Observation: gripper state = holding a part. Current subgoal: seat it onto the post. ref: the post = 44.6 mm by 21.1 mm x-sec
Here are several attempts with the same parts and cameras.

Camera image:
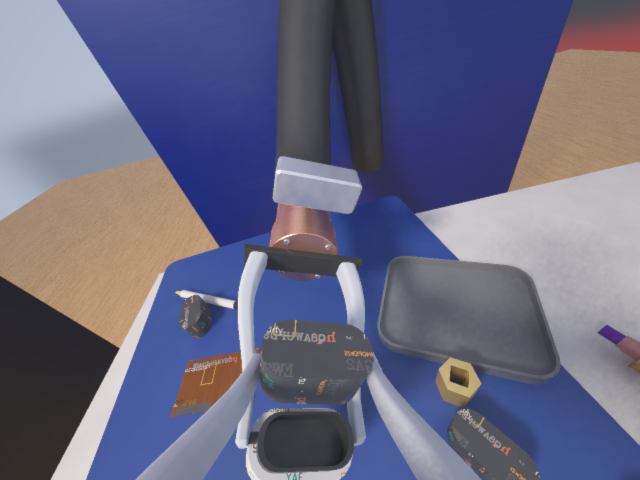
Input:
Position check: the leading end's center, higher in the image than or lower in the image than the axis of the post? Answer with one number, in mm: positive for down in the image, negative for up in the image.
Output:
-24.0
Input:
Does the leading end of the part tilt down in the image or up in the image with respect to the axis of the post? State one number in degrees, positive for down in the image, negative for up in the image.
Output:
7
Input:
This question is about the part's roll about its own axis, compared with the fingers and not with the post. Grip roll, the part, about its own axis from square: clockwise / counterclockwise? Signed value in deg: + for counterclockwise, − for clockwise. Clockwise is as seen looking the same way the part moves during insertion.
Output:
1
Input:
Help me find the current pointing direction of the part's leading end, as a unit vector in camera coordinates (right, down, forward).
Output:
[-0.17, 0.78, 0.60]

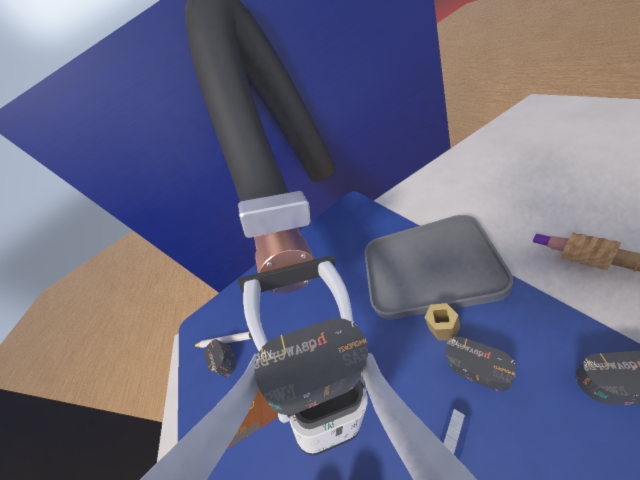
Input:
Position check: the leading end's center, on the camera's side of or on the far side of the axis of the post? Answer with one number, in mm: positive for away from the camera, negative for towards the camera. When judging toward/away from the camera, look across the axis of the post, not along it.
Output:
-2.4
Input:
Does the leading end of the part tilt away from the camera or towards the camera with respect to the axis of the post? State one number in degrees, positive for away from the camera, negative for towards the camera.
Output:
5
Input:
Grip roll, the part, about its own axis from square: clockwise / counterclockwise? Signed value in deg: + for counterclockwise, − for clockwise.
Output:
19
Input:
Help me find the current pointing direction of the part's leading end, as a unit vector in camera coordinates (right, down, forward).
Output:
[-0.01, 0.70, 0.71]

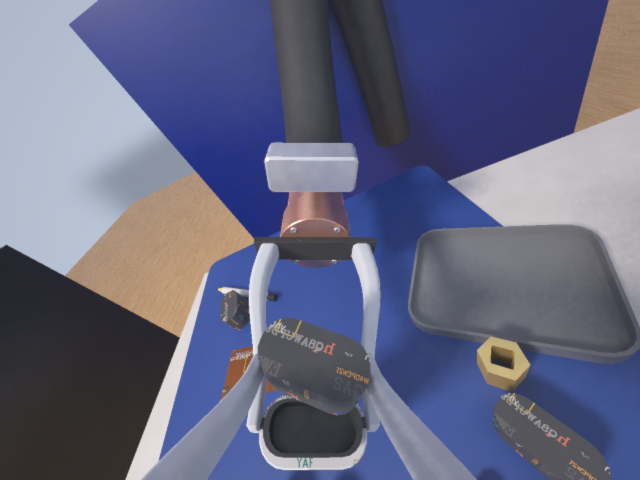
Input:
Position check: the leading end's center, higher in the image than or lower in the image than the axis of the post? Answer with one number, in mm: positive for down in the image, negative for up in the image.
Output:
-20.7
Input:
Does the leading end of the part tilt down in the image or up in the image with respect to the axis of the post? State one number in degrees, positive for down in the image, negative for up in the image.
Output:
2
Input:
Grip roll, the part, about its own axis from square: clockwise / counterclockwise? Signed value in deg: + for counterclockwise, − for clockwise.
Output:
-20
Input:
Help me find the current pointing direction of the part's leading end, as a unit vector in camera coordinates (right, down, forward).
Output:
[-0.01, 0.70, 0.71]
